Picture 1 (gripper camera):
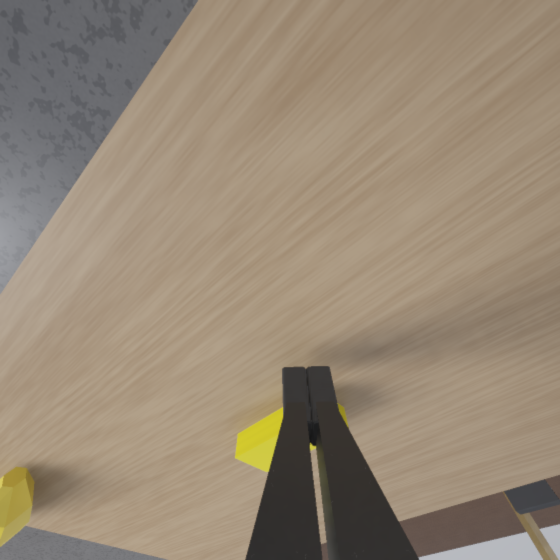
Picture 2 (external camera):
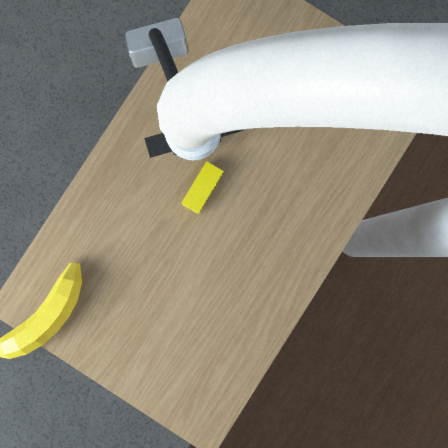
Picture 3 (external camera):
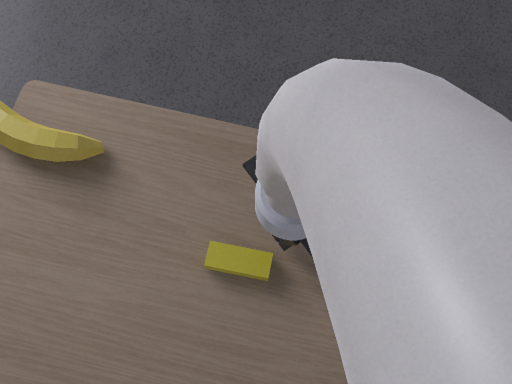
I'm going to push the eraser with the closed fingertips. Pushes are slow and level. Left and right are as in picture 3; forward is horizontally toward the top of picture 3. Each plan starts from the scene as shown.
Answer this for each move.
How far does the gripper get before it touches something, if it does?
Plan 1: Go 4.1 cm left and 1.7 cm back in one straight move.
About 1.0 cm
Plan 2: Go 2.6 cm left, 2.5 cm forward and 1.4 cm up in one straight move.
All the way
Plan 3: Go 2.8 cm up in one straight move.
All the way
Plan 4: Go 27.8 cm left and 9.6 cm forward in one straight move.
About 20.7 cm
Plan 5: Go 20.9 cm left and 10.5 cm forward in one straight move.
About 19.0 cm
